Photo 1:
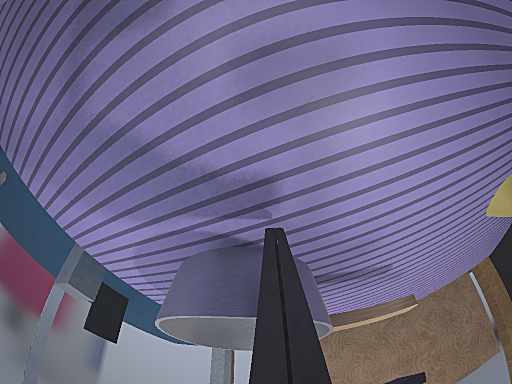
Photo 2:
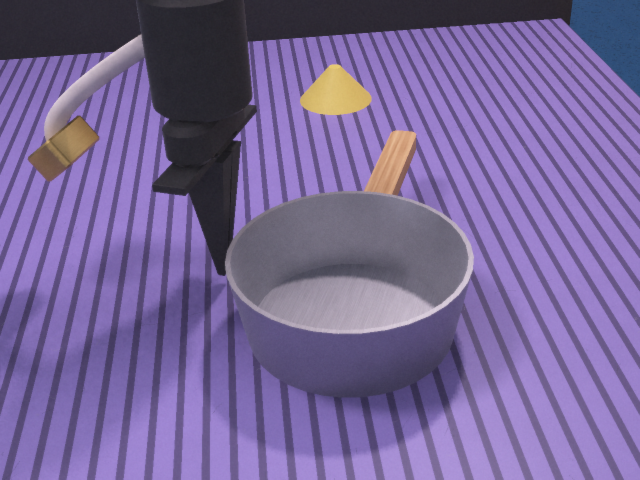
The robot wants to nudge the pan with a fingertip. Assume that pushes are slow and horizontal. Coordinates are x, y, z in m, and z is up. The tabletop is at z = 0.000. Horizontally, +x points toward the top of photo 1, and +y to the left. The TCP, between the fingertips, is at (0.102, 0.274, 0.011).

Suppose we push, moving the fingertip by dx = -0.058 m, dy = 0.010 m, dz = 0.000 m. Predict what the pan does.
It slides along with almost no turn.
